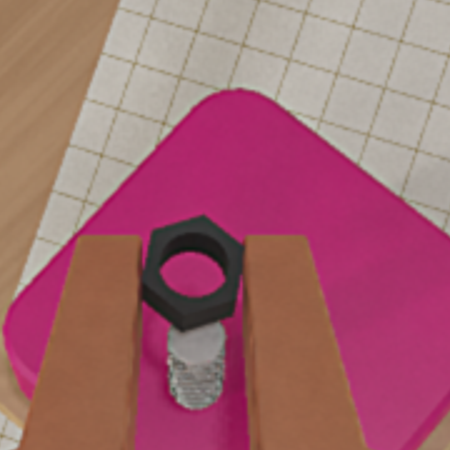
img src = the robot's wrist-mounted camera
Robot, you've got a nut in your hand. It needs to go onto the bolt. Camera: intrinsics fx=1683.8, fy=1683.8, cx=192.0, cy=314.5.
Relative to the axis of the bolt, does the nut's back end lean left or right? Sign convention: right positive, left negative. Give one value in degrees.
3
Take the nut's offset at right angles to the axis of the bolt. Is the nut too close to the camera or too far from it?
Too far
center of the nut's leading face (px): (191, 283)
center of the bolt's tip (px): (196, 336)
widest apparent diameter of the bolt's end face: 57 px
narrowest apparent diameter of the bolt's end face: 55 px
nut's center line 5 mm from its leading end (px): (194, 264)
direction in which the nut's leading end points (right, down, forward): [-0.06, 0.37, 0.93]
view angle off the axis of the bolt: 17°
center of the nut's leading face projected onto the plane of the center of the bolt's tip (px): (191, 285)
